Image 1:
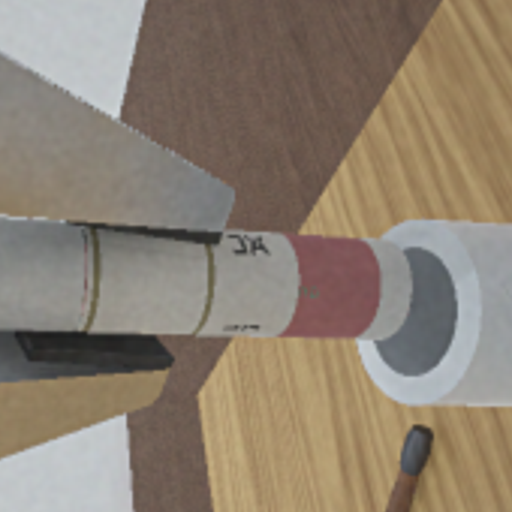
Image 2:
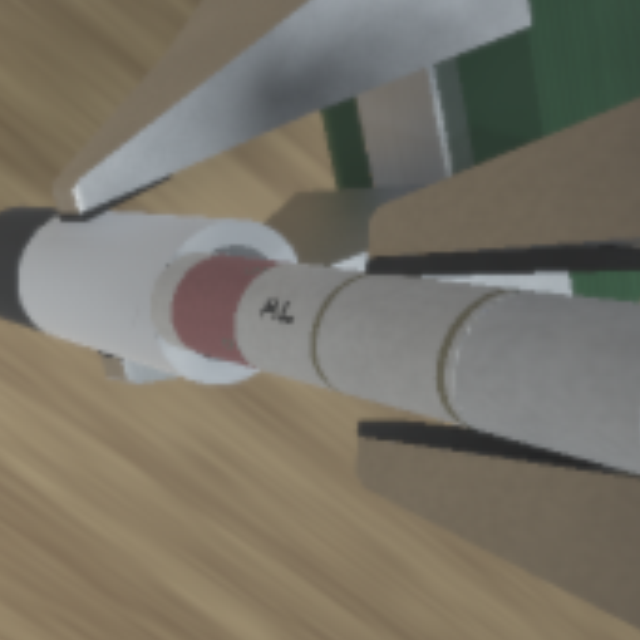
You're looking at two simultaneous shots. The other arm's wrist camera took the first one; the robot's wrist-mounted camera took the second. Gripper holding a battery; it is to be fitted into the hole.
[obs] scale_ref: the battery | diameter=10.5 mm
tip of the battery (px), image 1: [381, 289]
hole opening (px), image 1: [409, 311]
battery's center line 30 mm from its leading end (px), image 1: [101, 277]
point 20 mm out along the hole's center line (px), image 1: [217, 304]
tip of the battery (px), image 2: [191, 300]
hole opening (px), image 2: [229, 303]
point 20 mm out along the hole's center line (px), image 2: [402, 336]
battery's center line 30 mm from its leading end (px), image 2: [478, 356]
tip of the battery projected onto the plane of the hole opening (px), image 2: [190, 300]
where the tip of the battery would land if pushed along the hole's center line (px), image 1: [382, 289]

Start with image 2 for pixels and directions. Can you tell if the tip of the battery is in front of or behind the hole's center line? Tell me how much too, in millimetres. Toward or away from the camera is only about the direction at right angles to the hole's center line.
in front, 4.7 mm
